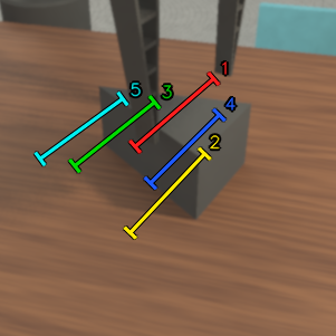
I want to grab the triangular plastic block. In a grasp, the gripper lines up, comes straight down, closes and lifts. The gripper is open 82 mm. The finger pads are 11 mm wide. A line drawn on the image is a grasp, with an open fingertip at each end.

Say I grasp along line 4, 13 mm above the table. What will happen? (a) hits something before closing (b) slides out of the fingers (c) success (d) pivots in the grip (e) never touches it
c
